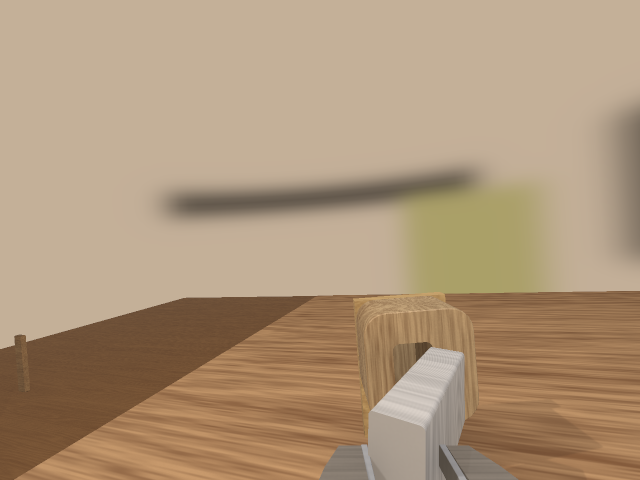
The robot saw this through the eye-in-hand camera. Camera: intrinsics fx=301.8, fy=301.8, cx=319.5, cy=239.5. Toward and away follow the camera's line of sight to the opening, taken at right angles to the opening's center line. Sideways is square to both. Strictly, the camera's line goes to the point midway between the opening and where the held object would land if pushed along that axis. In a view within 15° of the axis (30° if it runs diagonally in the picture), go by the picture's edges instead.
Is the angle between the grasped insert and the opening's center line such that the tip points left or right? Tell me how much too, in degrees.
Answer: 22.8 degrees right

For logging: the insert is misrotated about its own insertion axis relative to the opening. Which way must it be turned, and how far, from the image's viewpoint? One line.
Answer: counterclockwise 4.6 degrees

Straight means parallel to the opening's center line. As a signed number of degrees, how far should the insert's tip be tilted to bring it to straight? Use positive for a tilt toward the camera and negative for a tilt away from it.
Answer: +24.1°

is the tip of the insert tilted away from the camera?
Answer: yes

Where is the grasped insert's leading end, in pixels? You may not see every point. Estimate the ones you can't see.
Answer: (446, 383)

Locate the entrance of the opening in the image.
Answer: (415, 379)

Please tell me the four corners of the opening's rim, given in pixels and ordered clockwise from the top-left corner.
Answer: (392, 344), (432, 341), (438, 413), (398, 416)

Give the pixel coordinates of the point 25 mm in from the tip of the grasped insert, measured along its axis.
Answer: (434, 405)

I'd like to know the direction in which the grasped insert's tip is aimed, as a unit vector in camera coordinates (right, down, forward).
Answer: [0.54, 0.06, 0.84]

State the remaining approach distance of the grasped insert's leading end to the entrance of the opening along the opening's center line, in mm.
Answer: 7.7 mm

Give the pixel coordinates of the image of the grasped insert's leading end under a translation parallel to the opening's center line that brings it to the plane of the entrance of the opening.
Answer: (439, 376)

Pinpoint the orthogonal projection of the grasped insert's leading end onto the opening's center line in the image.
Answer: (420, 386)
